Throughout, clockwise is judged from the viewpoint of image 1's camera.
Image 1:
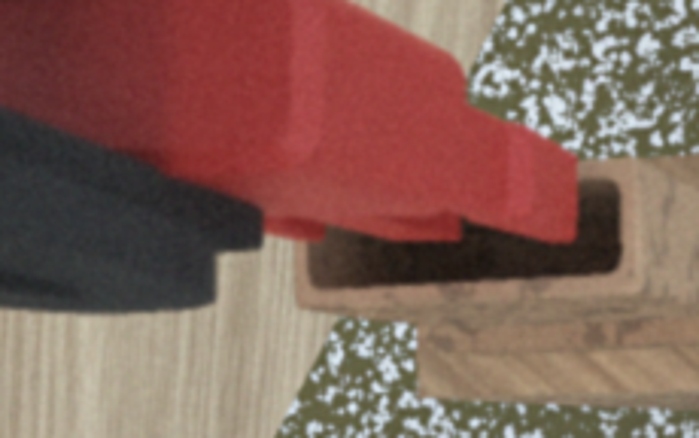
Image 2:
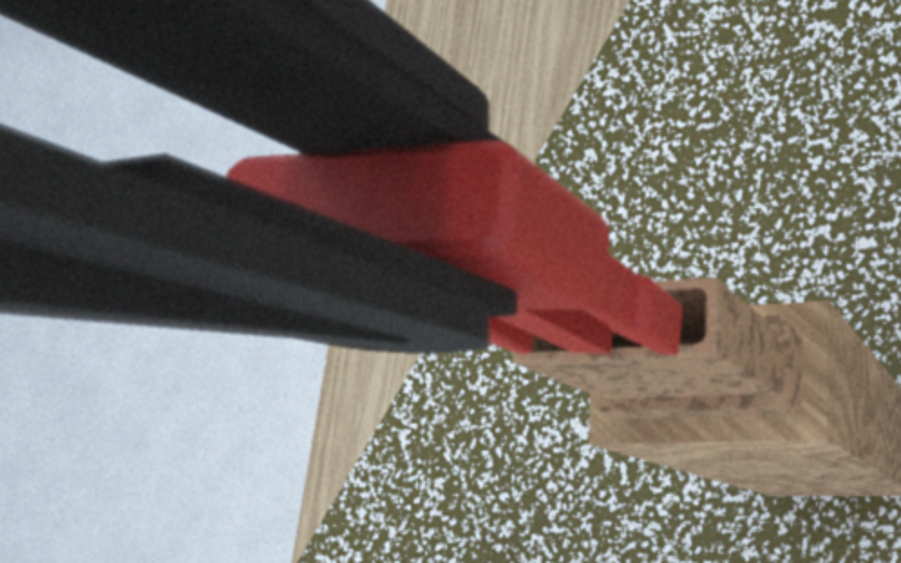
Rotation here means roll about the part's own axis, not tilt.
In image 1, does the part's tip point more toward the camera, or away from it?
Away
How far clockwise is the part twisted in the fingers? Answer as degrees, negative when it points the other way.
+3.2
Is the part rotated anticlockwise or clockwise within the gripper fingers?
Clockwise
